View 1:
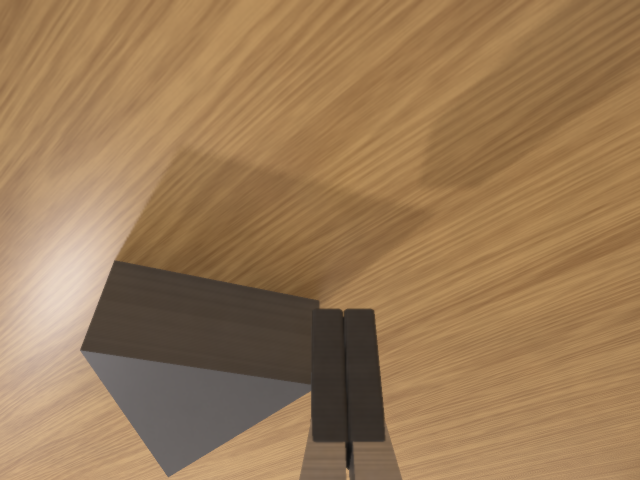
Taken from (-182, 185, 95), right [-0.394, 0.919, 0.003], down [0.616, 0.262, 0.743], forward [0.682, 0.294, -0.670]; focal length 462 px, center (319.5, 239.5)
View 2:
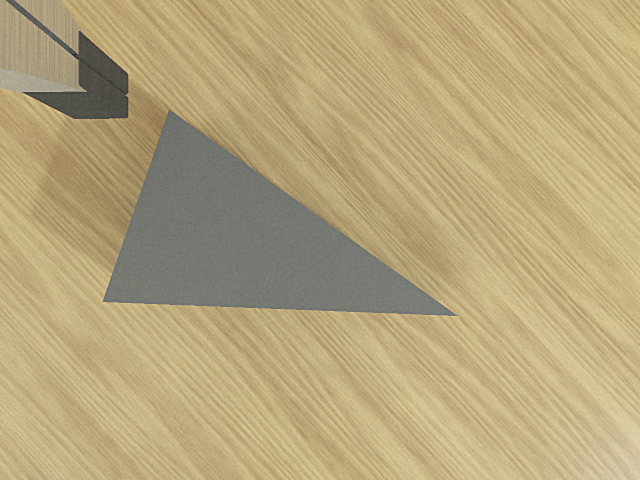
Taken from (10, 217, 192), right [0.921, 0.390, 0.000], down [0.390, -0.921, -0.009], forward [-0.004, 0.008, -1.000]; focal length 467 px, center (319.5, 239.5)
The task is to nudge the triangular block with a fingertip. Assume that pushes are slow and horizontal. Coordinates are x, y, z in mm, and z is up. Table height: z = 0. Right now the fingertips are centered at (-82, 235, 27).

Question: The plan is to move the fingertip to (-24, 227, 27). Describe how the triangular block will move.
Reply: It slides, and turns clockwise by about 25° (seen from above).

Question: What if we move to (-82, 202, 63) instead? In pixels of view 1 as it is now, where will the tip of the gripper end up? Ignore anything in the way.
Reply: (201, 445)
